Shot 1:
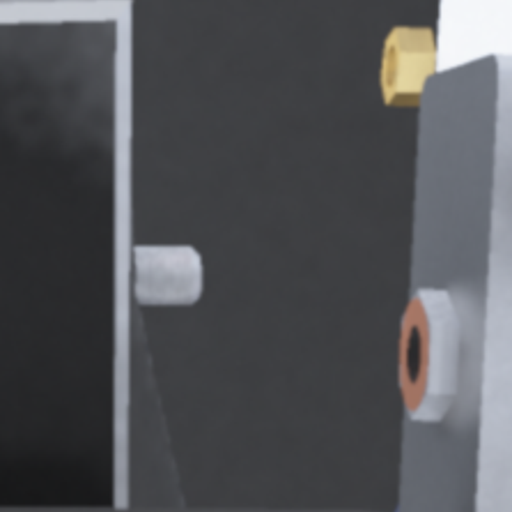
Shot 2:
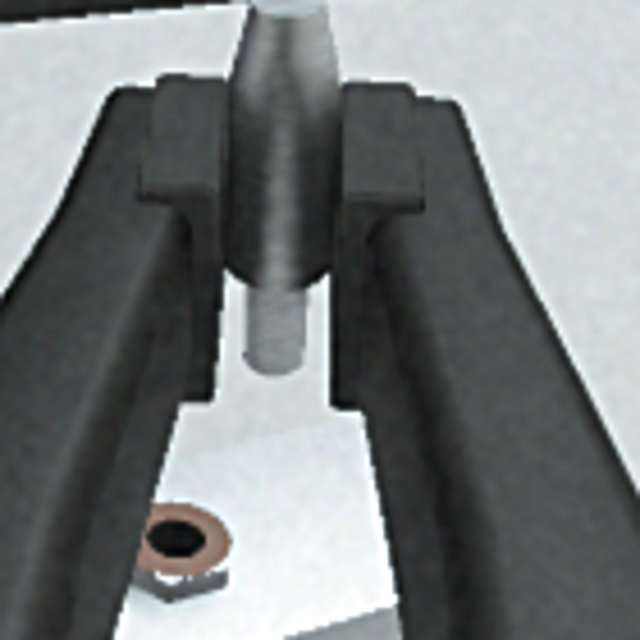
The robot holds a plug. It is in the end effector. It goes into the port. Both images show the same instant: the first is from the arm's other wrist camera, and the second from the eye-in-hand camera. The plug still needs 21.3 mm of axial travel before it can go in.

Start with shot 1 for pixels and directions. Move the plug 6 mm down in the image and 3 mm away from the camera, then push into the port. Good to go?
No. Swing the plug's tail end 4 degrees up in the image, pivoting on its tip. Then make that move, and guide it straight in.
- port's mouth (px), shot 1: (414, 354)
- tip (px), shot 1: (199, 275)
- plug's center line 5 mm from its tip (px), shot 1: (146, 275)
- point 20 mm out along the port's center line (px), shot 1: (205, 342)
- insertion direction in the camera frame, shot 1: [1.00, 0.05, -0.08]
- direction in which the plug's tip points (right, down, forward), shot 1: [0.99, -0.01, -0.11]
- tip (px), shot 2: (273, 365)
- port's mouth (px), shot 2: (175, 538)
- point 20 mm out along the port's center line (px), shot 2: (193, 373)
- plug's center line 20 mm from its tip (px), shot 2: (281, 172)
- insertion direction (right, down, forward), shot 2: [-0.07, 0.87, 0.49]
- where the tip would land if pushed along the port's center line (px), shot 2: (249, 540)
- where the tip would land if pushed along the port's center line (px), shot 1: (425, 287)
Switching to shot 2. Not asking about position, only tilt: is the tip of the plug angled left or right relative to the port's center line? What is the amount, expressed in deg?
4 degrees right
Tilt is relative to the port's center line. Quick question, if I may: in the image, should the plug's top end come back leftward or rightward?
It should come back 4° rightward.
